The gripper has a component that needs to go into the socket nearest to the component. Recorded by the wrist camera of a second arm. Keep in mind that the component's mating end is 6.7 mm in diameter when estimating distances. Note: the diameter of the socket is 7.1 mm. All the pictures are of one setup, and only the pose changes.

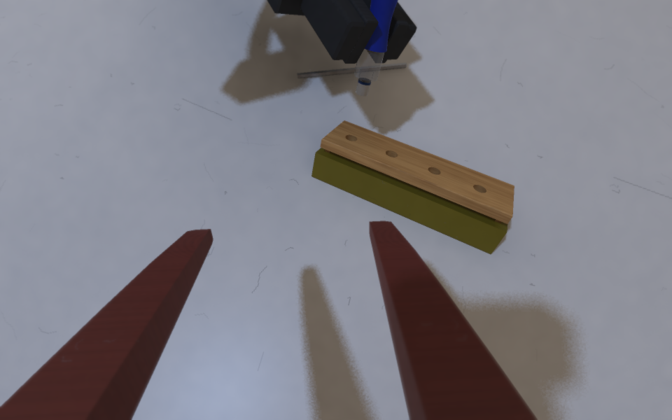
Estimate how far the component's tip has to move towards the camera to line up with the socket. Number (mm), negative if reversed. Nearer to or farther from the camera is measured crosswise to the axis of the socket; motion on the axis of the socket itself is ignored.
-0.1

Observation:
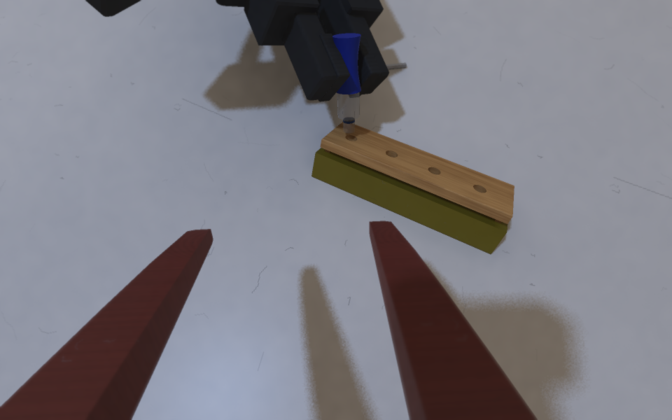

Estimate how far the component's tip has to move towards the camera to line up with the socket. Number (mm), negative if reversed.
2.0

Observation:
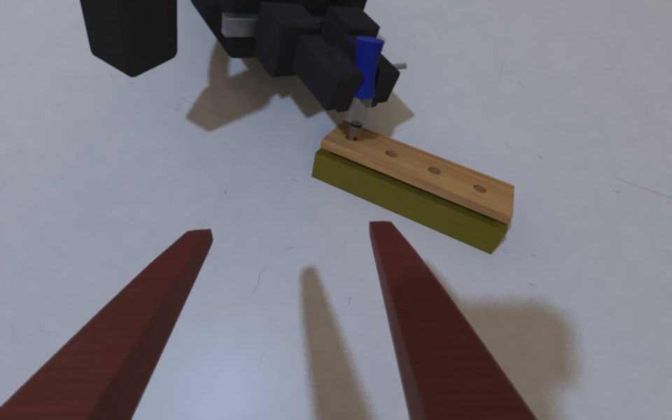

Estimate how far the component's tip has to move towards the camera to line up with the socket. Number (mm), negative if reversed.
-1.4

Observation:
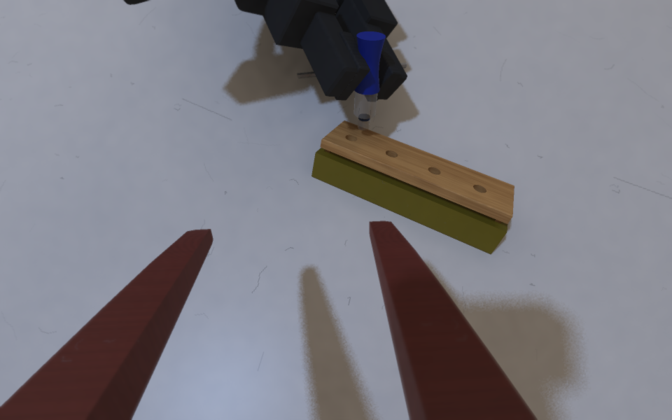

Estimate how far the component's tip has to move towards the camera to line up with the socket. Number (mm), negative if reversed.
6.5

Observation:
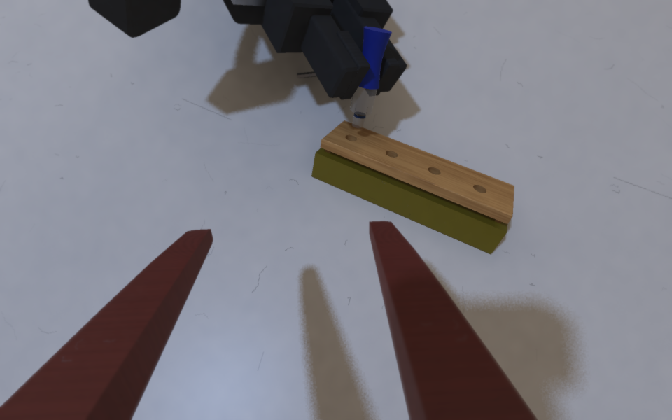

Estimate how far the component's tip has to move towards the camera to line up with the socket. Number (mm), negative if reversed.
2.6

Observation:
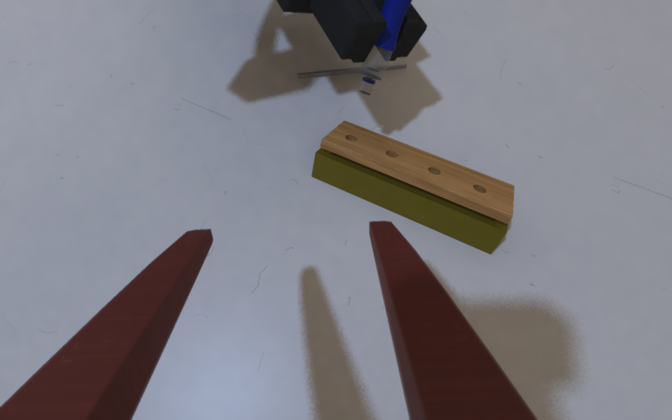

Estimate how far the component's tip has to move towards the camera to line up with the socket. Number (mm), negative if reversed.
-1.2
